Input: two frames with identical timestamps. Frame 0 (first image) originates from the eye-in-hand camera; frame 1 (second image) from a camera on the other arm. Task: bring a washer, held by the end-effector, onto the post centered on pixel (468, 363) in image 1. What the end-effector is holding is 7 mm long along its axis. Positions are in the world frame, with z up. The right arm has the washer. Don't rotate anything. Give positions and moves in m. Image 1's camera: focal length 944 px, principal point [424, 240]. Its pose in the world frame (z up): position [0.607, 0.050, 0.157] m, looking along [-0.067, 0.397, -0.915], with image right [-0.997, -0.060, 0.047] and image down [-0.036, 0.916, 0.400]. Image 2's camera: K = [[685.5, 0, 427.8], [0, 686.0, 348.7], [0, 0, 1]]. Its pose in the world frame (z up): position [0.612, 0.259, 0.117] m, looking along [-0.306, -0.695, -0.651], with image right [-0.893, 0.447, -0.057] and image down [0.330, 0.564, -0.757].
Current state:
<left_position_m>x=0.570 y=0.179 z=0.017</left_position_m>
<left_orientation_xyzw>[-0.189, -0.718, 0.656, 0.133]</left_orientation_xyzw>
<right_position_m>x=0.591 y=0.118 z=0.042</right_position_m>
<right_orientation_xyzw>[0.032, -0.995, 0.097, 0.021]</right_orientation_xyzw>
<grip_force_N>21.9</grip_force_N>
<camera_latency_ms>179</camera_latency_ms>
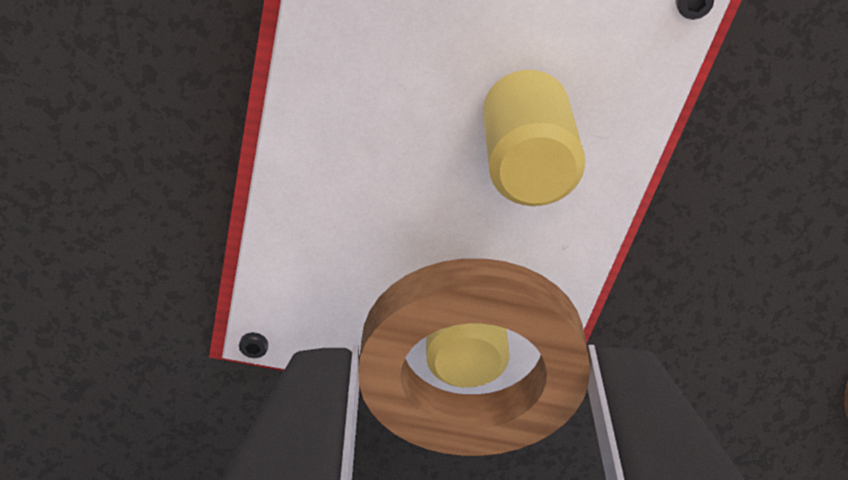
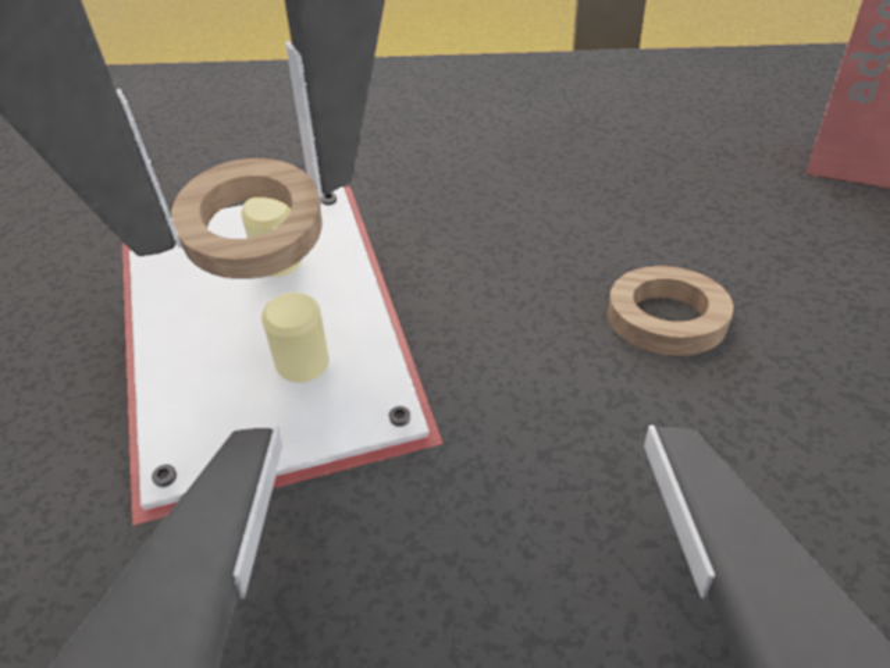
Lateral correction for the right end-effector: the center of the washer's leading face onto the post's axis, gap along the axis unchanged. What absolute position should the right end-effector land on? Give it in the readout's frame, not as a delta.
x=0.590 y=0.133 z=0.039
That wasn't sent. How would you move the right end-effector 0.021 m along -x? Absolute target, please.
x=0.570 y=0.118 z=0.042
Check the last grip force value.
21.9 N
